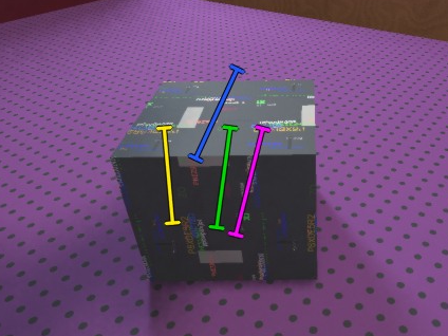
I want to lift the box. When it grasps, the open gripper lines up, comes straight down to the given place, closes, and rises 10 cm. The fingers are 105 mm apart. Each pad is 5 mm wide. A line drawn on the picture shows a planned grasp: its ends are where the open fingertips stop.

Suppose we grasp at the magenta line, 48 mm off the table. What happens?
It's held firmly, and lifts cleanly.
